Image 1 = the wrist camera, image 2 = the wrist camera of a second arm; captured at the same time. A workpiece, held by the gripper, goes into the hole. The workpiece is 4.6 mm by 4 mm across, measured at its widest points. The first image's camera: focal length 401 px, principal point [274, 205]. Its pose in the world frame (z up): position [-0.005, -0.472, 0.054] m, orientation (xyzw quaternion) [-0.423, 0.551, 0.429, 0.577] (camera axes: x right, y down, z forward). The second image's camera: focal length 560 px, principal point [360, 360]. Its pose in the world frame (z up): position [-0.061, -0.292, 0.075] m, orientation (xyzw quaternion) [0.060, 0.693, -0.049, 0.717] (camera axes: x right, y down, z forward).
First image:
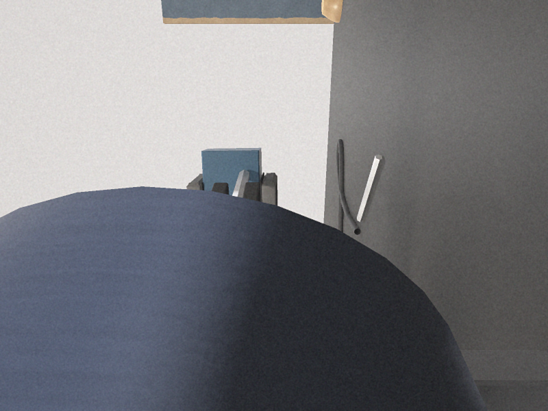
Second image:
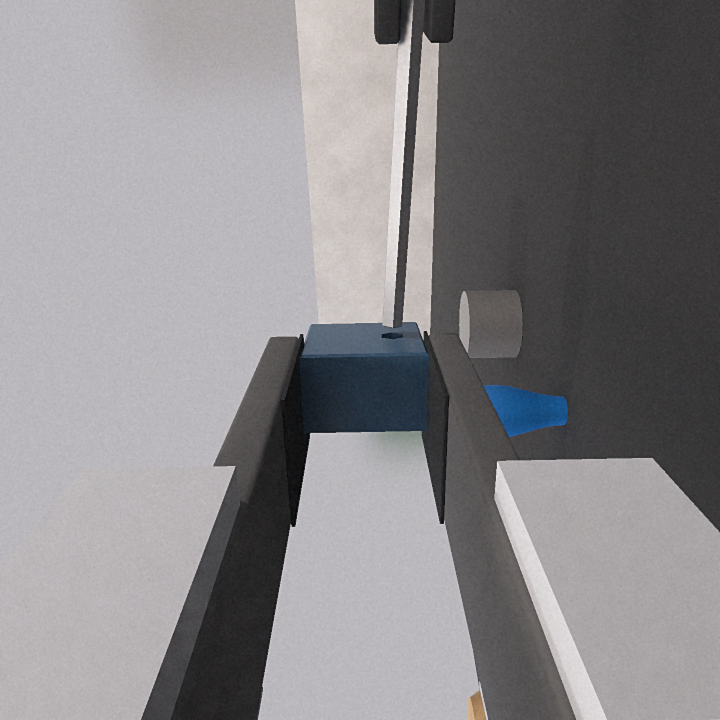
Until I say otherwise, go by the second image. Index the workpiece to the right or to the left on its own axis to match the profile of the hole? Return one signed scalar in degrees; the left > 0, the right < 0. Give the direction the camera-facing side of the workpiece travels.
0

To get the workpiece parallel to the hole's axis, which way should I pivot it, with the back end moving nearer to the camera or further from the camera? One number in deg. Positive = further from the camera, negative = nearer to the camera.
3

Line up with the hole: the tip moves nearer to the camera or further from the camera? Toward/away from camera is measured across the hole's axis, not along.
Nearer

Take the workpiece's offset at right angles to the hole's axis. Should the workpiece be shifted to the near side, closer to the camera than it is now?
Yes
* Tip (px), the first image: [244, 174]
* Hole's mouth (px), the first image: [245, 176]
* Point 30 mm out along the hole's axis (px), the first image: [236, 188]
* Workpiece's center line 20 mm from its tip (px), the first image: [242, 184]
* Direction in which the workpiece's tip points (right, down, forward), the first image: [-0.03, -0.25, 0.97]
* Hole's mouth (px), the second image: [392, 335]
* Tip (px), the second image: [392, 325]
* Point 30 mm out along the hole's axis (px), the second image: [391, 182]
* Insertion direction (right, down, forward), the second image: [0.02, 0.95, 0.32]
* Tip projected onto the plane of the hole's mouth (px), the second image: [392, 334]
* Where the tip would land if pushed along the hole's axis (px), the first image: [244, 174]
